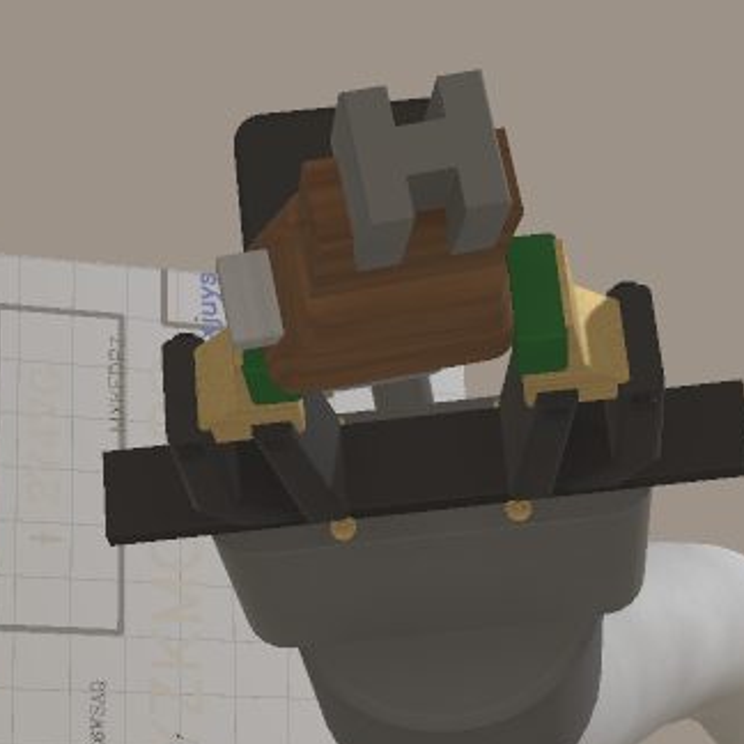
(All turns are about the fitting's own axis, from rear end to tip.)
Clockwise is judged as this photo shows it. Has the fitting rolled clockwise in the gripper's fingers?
no

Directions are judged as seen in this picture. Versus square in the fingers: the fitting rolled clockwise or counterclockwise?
counterclockwise

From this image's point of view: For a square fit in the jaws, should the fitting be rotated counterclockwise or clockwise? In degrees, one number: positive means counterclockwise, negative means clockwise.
-6
